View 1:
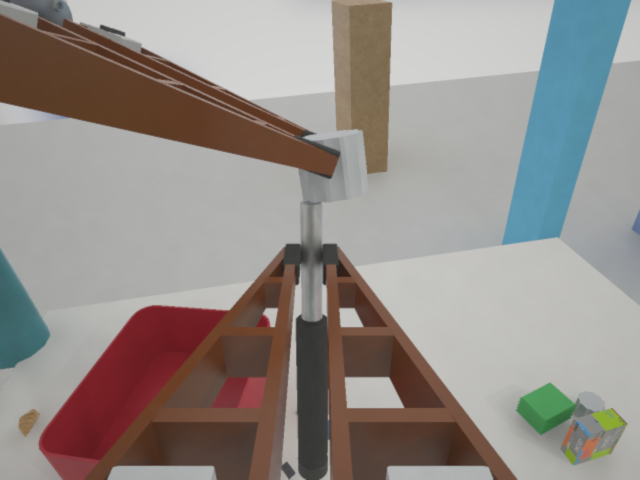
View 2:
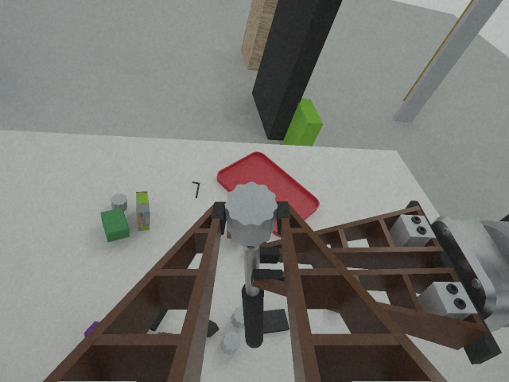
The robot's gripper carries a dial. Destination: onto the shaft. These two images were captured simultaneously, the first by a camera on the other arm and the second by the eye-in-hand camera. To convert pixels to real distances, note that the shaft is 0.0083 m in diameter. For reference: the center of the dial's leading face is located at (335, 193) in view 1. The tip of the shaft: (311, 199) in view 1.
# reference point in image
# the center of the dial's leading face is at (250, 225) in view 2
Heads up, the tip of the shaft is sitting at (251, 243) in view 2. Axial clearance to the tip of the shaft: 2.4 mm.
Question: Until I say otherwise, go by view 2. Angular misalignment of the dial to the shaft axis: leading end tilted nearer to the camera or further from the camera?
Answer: Further

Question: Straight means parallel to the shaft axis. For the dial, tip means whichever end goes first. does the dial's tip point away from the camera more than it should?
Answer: yes

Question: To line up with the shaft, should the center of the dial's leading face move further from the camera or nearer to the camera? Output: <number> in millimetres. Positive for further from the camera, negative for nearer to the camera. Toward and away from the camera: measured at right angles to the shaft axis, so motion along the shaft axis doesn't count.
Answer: -8.9

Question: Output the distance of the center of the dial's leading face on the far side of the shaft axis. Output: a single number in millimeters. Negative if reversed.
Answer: 8.9
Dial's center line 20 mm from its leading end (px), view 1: (328, 137)
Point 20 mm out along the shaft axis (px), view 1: (310, 144)
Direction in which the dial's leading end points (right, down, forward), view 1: [0.14, 0.93, 0.33]
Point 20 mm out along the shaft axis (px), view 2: (250, 217)
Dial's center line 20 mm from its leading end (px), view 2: (251, 203)
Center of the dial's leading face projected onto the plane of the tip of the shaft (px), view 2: (250, 228)
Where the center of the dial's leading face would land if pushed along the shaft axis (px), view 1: (335, 200)

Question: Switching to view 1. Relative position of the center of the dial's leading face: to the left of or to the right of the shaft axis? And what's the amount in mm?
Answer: Right, 8.9 mm

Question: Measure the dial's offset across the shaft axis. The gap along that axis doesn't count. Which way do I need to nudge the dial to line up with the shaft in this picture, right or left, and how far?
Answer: Left, 8.9 mm
